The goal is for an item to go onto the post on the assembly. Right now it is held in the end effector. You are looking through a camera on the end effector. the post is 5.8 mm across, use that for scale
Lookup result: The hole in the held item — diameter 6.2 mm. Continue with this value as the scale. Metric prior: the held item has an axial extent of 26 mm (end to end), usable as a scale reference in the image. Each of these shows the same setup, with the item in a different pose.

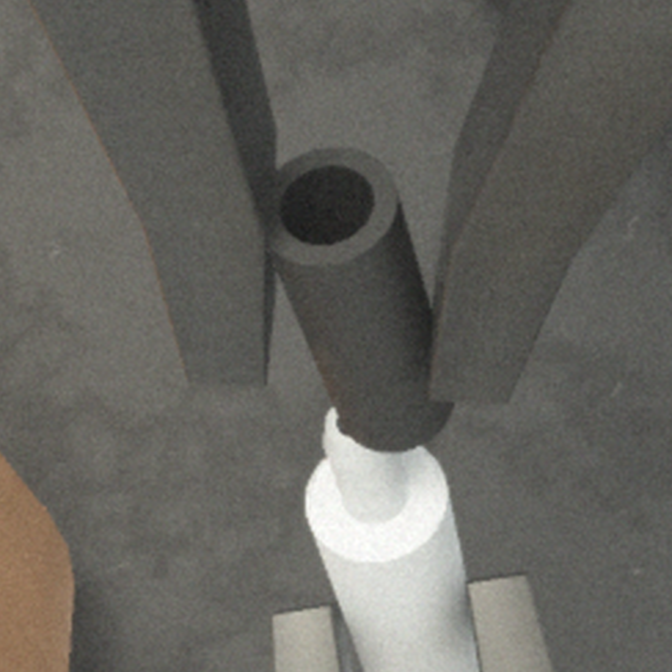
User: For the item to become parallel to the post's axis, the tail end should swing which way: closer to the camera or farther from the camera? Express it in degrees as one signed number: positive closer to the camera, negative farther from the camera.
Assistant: -1
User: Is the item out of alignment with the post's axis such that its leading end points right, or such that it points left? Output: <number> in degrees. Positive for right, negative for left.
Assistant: 3
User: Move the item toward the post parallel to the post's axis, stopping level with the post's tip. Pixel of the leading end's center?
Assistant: (399, 414)
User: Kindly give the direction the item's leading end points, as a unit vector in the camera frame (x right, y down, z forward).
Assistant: [0.16, 0.46, 0.87]

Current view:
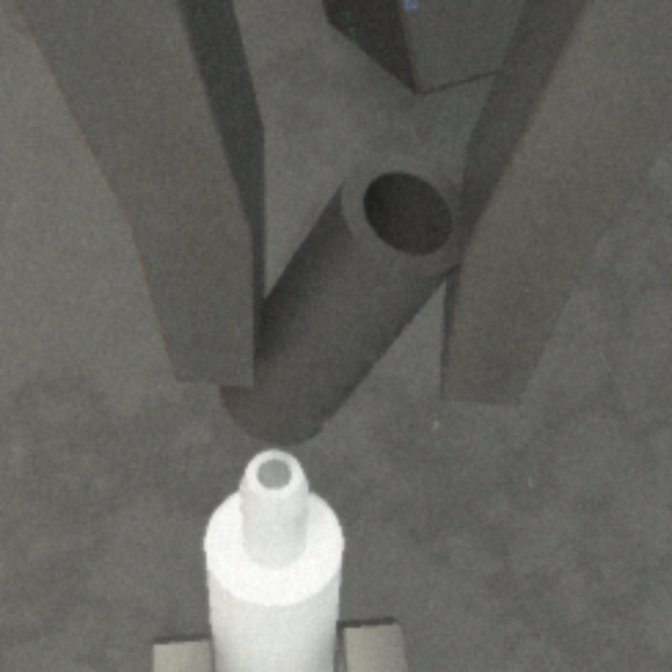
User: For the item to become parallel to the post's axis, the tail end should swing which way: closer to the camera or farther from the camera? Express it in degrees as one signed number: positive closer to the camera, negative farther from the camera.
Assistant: -2
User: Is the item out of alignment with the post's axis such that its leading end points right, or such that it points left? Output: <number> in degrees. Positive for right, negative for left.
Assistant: -19
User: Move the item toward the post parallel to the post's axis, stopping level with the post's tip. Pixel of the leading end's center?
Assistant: (274, 462)
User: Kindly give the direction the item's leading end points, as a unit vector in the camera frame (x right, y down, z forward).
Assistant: [-0.39, 0.42, 0.82]

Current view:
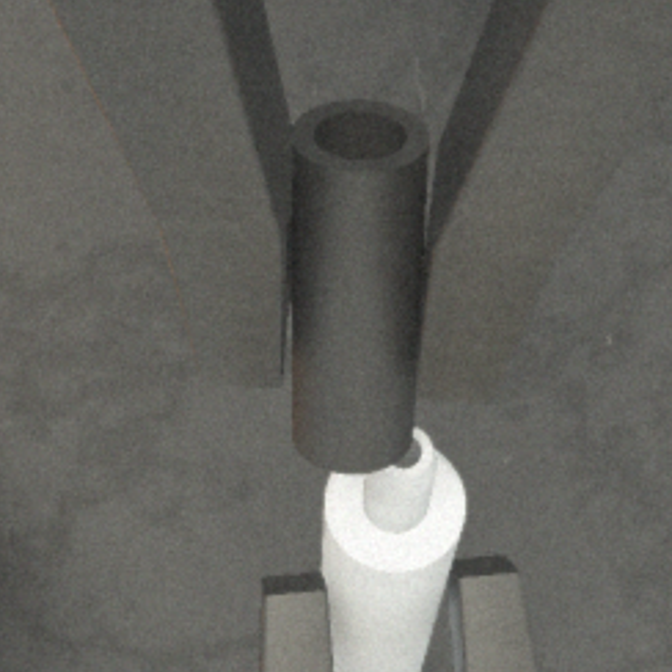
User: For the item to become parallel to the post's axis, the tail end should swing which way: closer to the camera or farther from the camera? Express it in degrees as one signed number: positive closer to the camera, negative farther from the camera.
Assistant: 29
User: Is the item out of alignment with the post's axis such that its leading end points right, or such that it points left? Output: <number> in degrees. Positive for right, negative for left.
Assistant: 4
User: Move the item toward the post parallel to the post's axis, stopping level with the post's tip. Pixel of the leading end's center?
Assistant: (350, 458)
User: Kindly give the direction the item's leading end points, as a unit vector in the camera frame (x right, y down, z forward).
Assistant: [-0.04, 0.76, 0.65]

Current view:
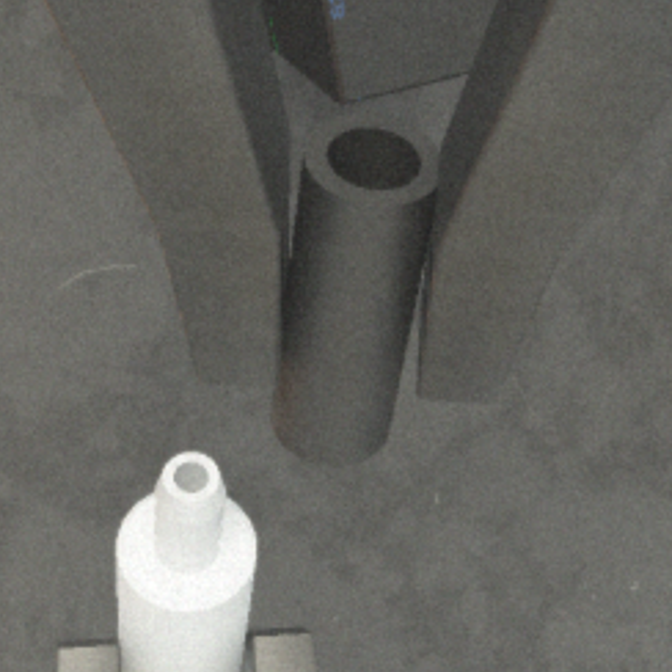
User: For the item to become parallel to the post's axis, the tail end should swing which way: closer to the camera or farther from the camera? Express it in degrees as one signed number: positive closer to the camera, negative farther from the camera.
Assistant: 11
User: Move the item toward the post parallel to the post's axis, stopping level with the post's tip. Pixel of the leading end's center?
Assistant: (317, 485)
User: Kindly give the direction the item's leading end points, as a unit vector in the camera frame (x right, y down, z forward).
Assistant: [-0.14, 0.65, 0.75]

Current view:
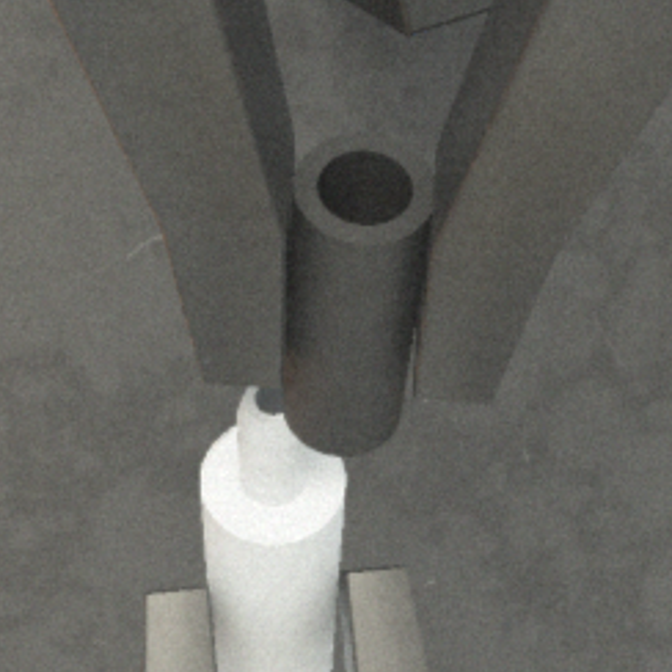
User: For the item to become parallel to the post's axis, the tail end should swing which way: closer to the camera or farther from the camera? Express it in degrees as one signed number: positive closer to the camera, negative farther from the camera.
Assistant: 2
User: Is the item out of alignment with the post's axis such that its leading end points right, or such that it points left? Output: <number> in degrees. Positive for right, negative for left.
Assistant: -1
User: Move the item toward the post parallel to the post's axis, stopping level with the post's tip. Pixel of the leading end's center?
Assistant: (341, 409)
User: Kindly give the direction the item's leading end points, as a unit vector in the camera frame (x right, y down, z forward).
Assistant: [-0.09, 0.52, 0.85]

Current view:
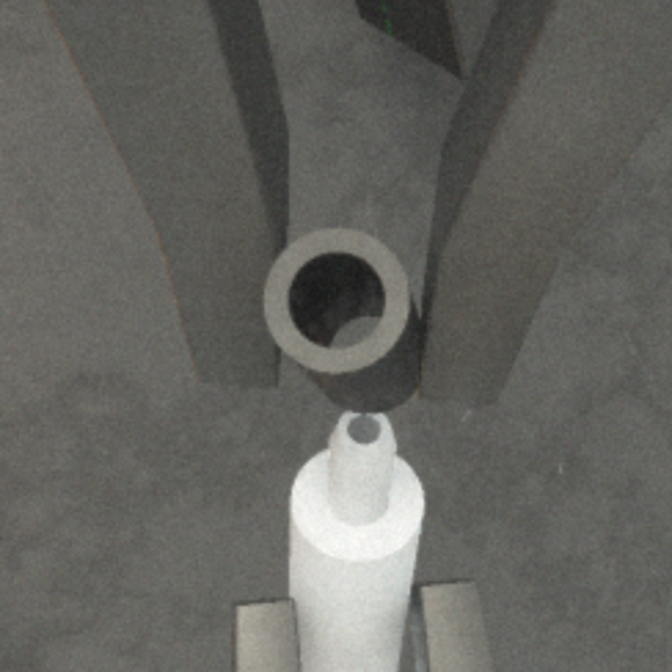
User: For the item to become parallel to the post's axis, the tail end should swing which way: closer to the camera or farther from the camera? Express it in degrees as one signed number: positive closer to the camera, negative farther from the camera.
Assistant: -25
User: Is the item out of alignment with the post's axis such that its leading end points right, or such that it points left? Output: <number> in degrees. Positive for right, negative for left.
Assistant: 5
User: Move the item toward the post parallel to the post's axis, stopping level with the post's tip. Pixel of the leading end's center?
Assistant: (361, 443)
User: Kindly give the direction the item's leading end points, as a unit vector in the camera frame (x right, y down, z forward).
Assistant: [0.06, 0.09, 0.99]

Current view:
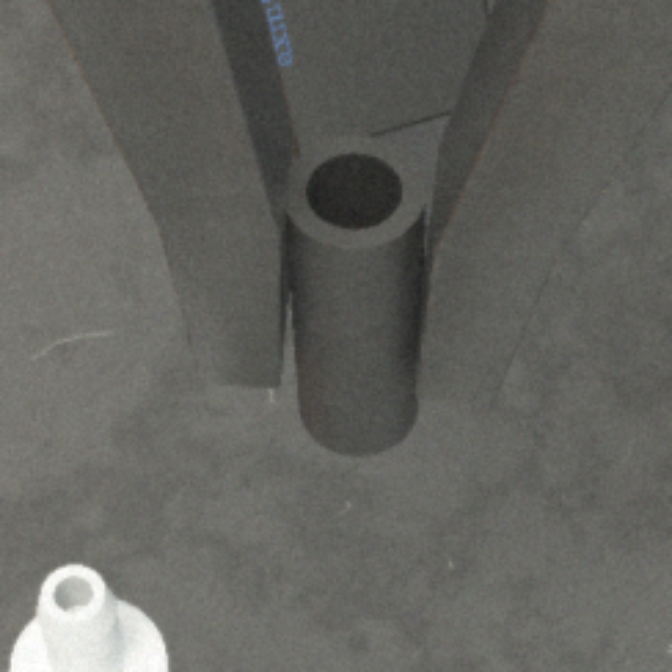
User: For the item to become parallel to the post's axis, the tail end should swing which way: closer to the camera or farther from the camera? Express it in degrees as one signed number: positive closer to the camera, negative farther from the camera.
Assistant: 1
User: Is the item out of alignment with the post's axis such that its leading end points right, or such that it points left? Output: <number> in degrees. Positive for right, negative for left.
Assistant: 3
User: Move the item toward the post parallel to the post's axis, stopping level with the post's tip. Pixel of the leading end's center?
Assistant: (358, 409)
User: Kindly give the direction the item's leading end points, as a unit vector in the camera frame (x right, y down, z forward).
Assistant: [-0.01, 0.51, 0.86]

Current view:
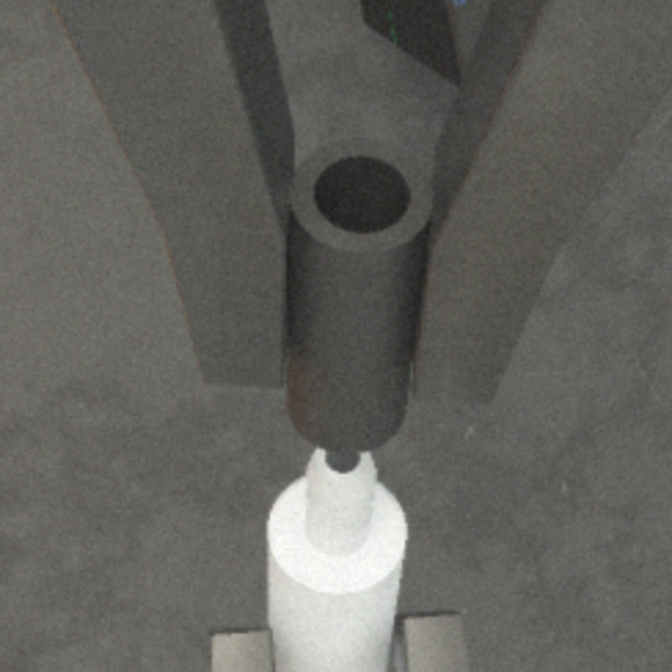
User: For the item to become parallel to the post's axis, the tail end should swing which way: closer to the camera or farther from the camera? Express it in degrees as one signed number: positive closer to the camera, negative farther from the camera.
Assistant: 0
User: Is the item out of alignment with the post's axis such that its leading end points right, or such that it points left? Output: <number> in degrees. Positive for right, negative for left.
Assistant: 0
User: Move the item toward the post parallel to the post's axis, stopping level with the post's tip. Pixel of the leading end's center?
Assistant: (342, 457)
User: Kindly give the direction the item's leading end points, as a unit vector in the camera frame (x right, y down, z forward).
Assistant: [-0.07, 0.50, 0.87]
